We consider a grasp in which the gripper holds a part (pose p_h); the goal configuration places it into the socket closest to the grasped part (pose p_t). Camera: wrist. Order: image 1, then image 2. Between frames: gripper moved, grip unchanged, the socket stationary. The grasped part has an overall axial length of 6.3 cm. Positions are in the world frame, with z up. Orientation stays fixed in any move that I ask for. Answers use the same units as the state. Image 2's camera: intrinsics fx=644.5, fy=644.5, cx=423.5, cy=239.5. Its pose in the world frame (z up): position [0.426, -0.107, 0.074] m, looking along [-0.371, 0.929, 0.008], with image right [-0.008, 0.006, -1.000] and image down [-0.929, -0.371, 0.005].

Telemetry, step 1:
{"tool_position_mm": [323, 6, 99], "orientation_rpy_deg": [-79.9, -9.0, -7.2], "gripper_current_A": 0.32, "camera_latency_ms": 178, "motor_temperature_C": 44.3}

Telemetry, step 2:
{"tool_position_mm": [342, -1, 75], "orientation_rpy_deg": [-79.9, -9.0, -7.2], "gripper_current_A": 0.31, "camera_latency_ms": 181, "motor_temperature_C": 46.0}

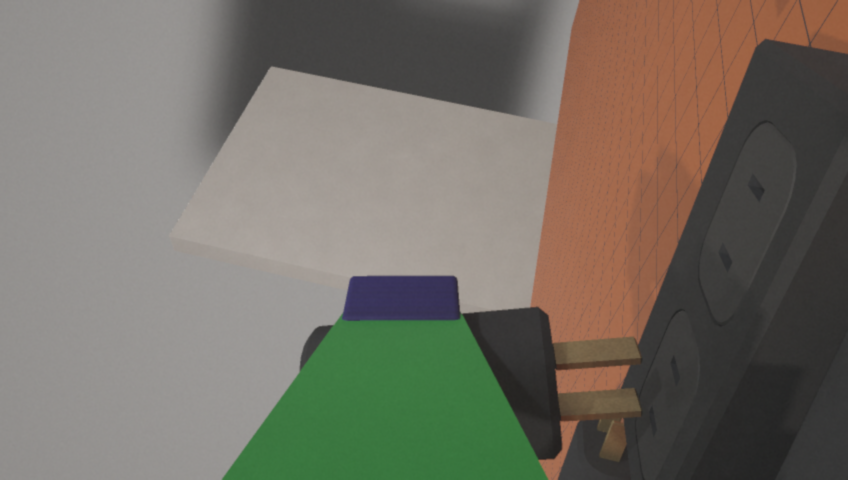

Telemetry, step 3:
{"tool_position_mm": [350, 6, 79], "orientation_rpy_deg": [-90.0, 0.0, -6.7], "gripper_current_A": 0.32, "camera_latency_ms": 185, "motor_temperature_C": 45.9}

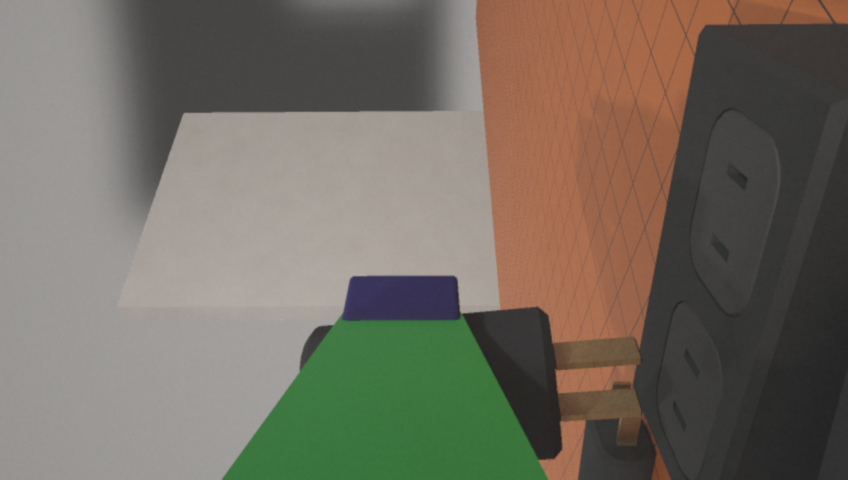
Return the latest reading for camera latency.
185 ms
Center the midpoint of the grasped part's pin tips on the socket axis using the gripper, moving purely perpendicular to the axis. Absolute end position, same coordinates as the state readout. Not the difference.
[348, 5, 79]
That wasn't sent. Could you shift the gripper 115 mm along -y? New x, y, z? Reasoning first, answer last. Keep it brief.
Now at [350, 6, 79]
Move by [0, -115, 0]
x: 350 + 0 = 350
y: 6 - 115 = -109
z: 79 + 0 = 79
=> [350, -109, 79]
